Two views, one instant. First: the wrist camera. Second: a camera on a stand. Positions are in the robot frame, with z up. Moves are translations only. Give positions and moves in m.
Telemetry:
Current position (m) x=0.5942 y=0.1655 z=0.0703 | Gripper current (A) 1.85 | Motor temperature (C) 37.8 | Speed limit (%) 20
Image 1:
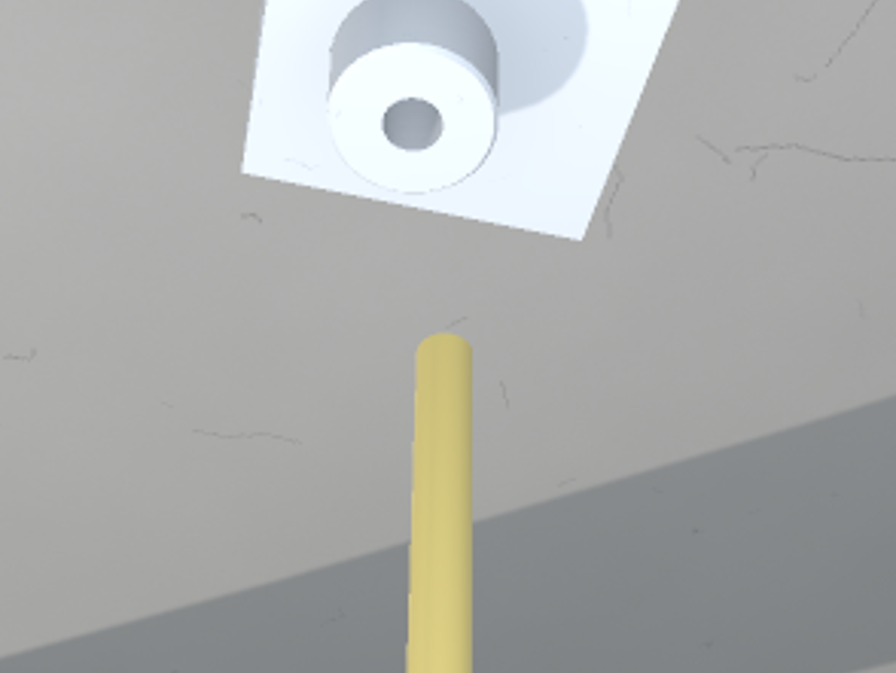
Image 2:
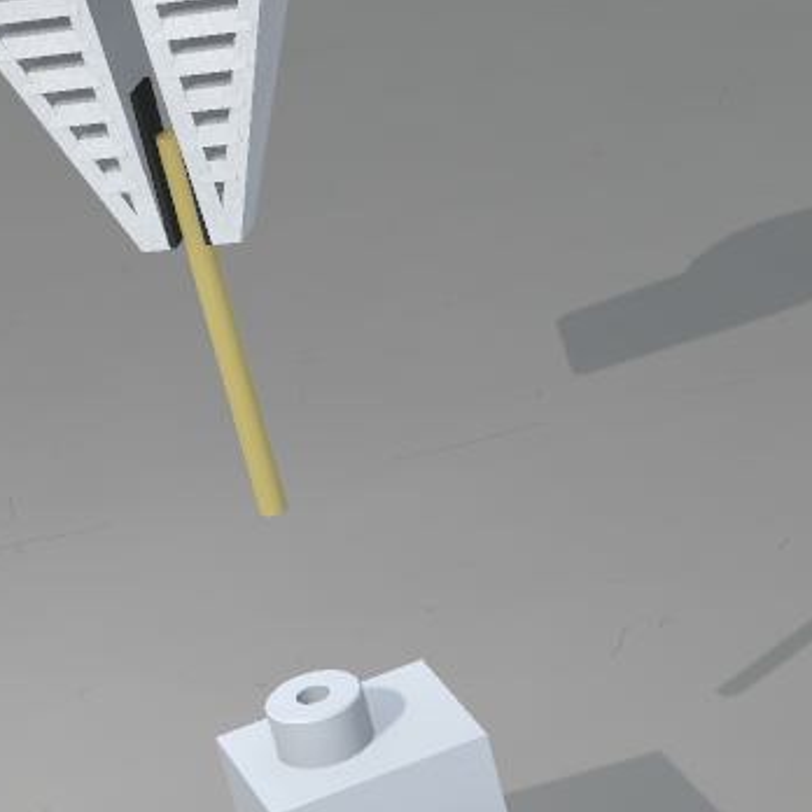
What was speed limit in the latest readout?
20%
